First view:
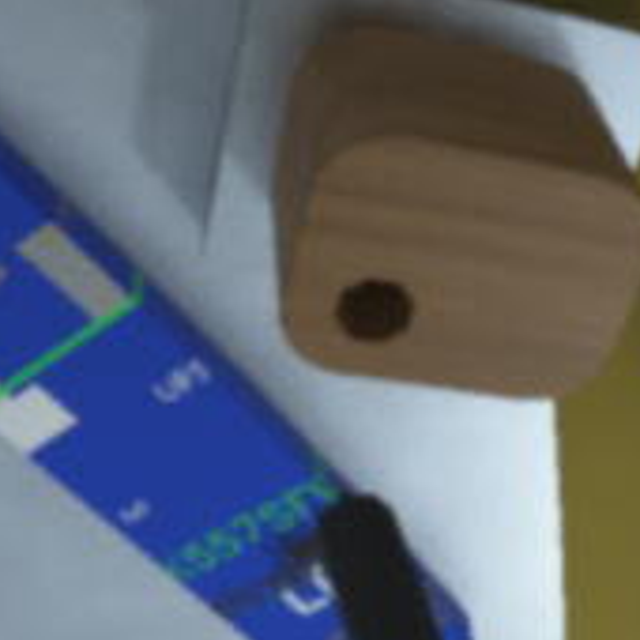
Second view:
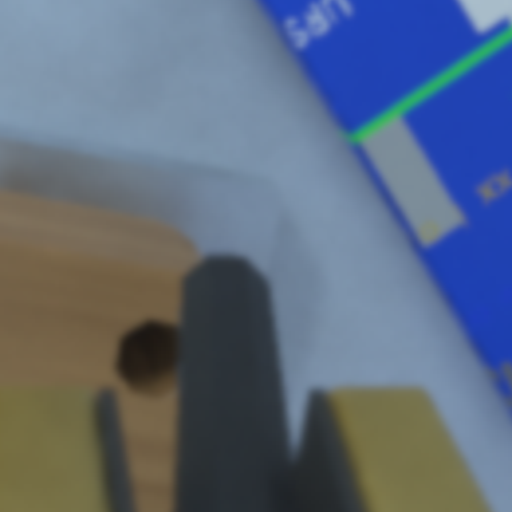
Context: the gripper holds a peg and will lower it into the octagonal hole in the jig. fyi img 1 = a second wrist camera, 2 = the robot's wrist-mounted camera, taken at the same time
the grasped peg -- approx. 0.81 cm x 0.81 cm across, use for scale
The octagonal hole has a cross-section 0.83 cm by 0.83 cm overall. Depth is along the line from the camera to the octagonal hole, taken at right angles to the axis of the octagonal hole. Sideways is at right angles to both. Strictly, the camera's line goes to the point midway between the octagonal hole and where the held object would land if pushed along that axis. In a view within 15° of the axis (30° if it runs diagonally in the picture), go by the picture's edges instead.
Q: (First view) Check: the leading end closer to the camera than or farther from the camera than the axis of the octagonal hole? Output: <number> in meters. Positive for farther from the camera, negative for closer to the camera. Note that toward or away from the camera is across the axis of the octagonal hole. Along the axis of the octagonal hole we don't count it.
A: +0.0115

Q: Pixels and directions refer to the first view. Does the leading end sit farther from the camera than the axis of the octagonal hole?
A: yes

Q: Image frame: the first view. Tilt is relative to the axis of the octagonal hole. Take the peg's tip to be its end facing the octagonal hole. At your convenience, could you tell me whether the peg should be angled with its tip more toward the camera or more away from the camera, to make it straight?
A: Toward

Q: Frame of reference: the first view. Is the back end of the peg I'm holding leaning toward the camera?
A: Yes.

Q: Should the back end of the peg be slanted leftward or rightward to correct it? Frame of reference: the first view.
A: It should be slanted leftward.

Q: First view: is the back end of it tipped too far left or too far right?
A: right

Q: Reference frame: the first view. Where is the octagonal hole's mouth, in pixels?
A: (374,311)

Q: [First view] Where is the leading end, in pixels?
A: (354,523)

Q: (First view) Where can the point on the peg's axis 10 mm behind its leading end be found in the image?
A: (377,590)

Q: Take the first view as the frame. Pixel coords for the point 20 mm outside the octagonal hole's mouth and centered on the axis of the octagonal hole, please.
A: (393,431)

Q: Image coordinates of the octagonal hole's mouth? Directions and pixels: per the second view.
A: (155,359)

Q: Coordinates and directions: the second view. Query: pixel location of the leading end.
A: (224,297)

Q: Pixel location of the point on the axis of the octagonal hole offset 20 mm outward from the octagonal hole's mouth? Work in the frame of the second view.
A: (181,420)

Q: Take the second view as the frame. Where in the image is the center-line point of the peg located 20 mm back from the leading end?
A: (228,375)

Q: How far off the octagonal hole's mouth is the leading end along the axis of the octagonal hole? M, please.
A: 0.0206 m

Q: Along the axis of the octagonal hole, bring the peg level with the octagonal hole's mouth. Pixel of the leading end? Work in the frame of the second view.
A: (191,247)

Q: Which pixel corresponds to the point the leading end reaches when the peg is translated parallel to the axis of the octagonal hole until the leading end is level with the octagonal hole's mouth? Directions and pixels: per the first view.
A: (339,397)
